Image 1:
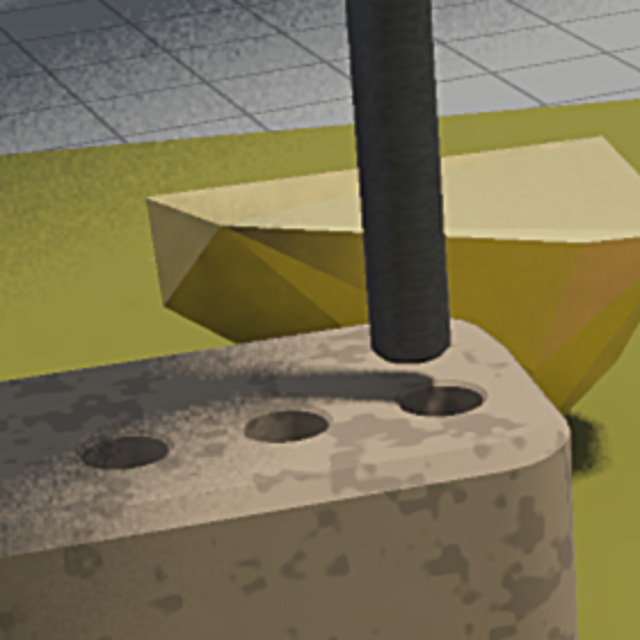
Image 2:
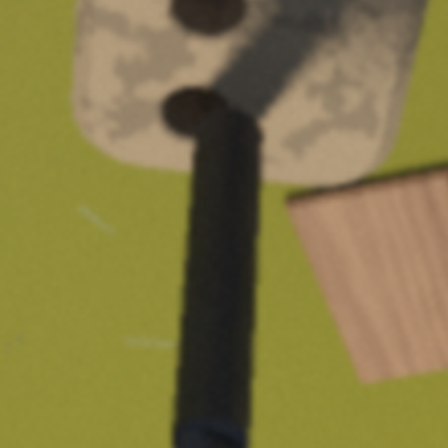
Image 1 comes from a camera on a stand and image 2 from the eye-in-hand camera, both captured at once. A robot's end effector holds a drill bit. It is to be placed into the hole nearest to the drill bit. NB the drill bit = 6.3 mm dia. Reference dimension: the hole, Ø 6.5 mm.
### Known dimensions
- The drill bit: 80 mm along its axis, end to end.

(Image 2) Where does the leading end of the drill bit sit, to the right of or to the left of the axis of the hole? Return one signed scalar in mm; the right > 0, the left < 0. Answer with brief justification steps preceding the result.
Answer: Leading end at [229, 130], hole at [196, 115]
Gap along the axis ≈ 2.8 mm
Pushed straight in, it lands at [230, 108]
Its miss has a component of 34.0 px to the right
Scale that way ≈ 11.09 px/mm
Offset = 34.0 / 11.09 = 3.1 mm
=> 3.1

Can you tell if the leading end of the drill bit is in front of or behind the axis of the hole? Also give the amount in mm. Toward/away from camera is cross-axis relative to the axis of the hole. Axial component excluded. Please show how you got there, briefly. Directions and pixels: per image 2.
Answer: Image 2: leading end at [229, 130], hole at [196, 115]
Image 1: leading end at [411, 352], hole at [440, 398]
Let g be the gap along the axis, d the offset away from image 2's camera, and s the offset to the right in image 2
s ≈ 3.1 mm
In image 2 it looks 1.0 mm out along the axis: 0.68 g + 0.74 d - 0.01 s = 1.0
In image 1 it looks -2.0 mm across the axis (right is positive): 0.96 d - 0.29 s = -2.0
Solving: g = 2.8 mm, d = -1.1 mm
=> 1.1 mm in front
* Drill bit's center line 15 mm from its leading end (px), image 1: [399, 166]
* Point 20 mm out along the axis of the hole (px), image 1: [425, 147]
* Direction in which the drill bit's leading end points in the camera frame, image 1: [0.04, 0.89, 0.45]
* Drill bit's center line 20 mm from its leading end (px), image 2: [219, 296]
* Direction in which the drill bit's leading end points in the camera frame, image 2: [0.00, -0.80, 0.59]
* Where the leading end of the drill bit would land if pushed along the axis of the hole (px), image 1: [413, 386]
